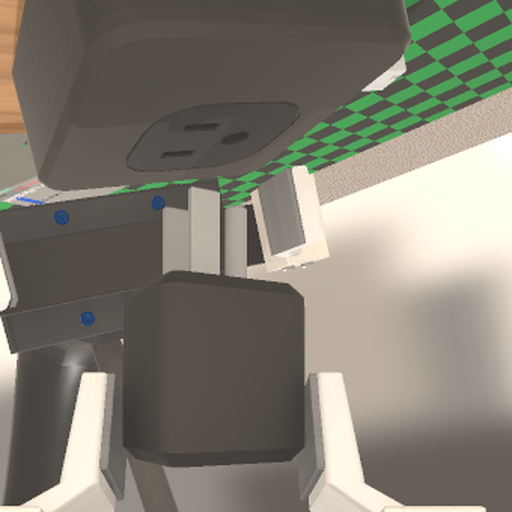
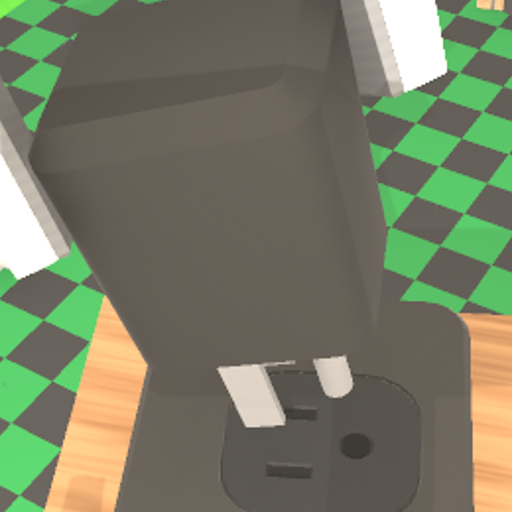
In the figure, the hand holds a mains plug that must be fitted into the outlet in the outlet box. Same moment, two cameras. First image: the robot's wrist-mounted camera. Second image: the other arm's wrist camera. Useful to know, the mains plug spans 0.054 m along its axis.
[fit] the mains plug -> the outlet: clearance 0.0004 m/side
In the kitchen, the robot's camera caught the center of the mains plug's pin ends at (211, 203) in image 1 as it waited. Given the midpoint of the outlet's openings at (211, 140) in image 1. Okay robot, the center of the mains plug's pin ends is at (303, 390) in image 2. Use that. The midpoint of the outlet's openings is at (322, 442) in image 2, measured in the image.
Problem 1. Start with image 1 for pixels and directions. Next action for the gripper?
Tilt the mains plug's back end 13° to the right and 7° further from the camera, pivoting on its tip. Turn it 3° anticlockwise, as seen from its back end. Shift the mains plug 3 mm to the right and 1 mm further from the camera. Then push it straight in.
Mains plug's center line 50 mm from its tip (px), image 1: (211, 440)
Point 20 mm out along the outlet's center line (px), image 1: (232, 233)
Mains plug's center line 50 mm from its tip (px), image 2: (187, 86)
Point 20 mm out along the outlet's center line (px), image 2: (323, 360)
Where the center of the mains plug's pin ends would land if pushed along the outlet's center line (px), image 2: (303, 442)
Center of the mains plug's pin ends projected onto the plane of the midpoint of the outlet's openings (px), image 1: (197, 141)
